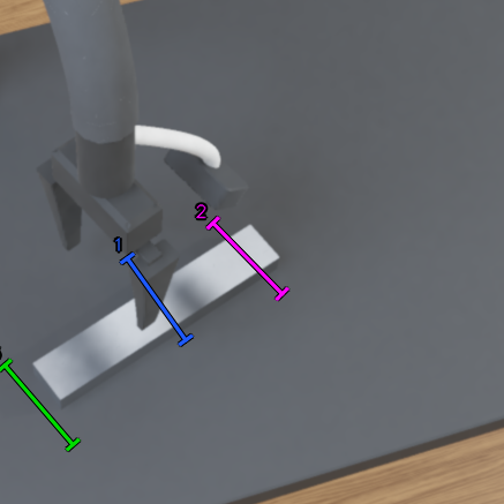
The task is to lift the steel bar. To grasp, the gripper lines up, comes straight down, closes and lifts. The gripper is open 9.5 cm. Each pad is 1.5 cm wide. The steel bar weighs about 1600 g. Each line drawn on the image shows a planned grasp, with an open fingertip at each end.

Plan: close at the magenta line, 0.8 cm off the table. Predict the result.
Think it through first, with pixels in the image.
Open fingertips: (213, 223) and (282, 293)
Way in: clear.
The fingers overlap it by 1.3 cm from their tips.
Width at the pads: 4.2 cm
Once gripped, the pads press on it head-on.
Weight: about 1600 g
Center of mass: (158, 314), 10.0 cm horizontally from the middle of where it's gripped
That's more twist than the pads can resist.
Answer: It swings in the fingers, since they grip too far from its center of mass.
